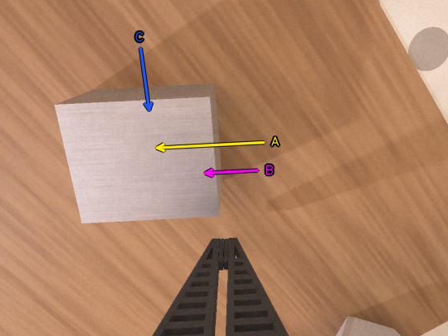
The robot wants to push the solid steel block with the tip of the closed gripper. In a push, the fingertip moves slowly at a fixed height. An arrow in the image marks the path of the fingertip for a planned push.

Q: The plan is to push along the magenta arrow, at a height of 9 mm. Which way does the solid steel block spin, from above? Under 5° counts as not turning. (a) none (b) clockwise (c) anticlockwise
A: b
